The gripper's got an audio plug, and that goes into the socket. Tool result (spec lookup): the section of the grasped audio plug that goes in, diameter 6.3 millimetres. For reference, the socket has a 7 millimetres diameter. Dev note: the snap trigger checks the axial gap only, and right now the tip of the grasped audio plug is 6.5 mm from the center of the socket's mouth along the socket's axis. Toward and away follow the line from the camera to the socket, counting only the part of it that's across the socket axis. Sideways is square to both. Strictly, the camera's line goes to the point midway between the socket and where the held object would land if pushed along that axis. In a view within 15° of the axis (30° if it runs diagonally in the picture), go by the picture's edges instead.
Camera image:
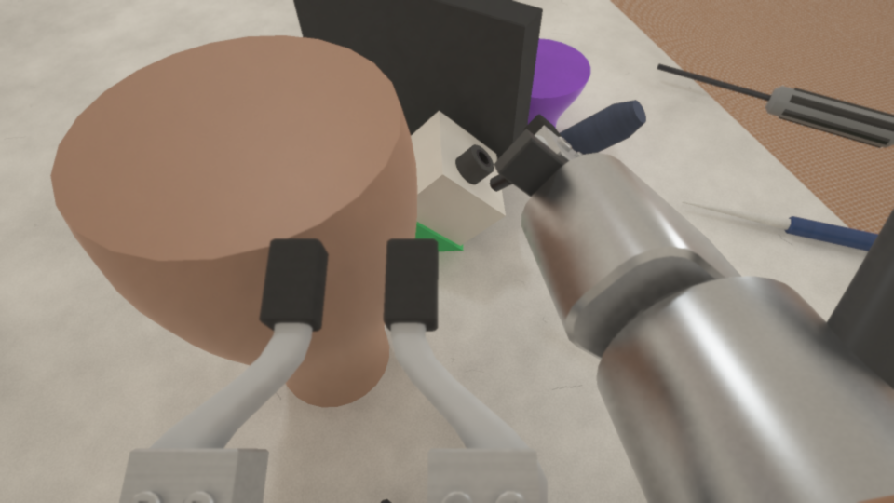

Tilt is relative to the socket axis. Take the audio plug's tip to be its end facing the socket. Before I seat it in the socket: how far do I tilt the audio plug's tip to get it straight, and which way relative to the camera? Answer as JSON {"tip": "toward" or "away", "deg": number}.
{"tip": "toward", "deg": 12}

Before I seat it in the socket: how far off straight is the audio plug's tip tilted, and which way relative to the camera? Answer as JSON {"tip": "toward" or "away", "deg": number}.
{"tip": "away", "deg": 12}

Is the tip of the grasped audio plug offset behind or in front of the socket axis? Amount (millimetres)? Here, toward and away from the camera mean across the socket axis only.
23.1 mm in front

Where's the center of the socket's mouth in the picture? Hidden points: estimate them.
[483, 158]

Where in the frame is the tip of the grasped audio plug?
[493, 185]

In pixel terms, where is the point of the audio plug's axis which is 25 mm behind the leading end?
[538, 162]

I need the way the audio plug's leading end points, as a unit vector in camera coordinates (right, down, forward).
[-0.66, 0.27, 0.70]

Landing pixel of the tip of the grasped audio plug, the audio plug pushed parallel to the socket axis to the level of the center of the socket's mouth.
[482, 193]

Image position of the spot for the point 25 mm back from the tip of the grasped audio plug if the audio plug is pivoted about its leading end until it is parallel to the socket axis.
[539, 152]

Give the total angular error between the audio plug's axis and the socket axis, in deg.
14
